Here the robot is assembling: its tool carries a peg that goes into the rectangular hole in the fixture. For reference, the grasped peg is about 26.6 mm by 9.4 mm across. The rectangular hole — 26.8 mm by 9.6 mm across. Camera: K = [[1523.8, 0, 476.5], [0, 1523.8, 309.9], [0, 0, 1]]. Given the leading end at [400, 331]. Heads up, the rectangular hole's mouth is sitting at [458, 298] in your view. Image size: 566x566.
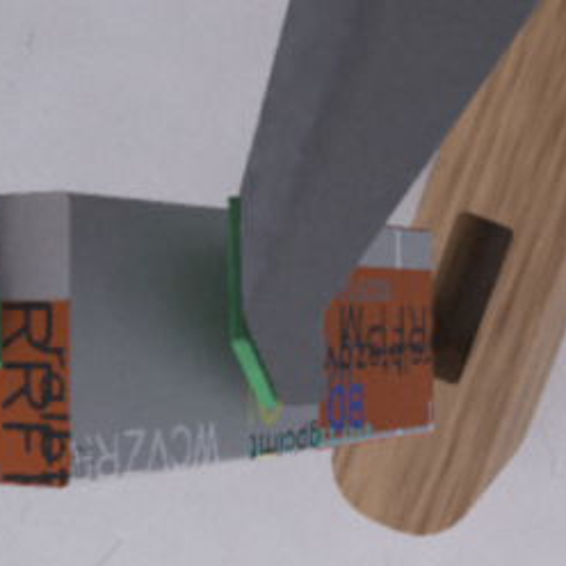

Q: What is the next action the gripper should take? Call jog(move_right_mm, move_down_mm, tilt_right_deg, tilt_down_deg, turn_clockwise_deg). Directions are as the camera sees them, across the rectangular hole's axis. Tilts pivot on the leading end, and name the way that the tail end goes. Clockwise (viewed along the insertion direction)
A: jog(-1.4, 0.5, 15, 7, 23)
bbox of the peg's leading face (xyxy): [369, 228, 433, 434]
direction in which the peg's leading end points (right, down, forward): [0.45, 0.00, 0.89]

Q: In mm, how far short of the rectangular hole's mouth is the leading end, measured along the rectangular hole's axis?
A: Hard to tell from nearly end-on: about 37 to 62 mm. A side view would help.
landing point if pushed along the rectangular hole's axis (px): [467, 295]
